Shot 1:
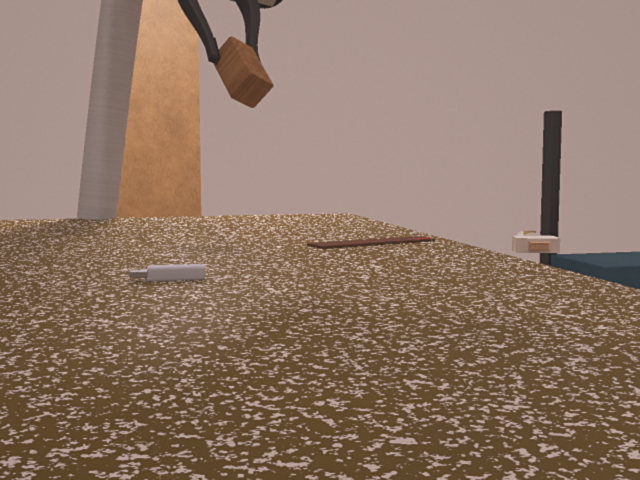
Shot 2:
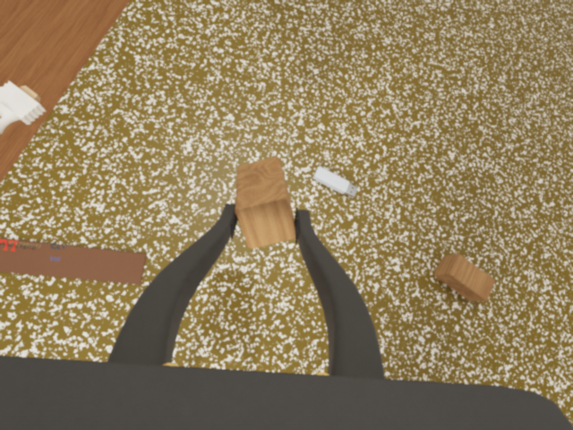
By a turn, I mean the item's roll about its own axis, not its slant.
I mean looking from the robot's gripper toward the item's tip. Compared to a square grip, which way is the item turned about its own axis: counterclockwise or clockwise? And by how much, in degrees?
Counterclockwise, 18°
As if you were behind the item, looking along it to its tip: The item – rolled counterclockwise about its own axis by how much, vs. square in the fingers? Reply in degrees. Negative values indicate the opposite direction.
18
